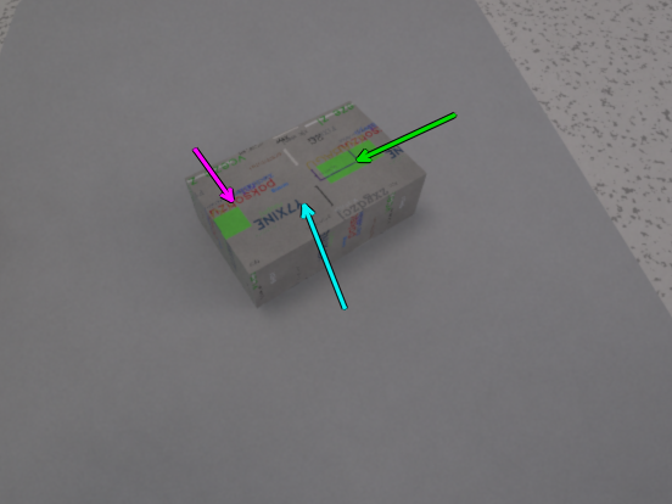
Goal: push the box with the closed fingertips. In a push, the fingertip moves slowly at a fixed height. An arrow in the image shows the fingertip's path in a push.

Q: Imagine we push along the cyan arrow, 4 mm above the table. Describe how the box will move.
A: It slides along with almost no turn.
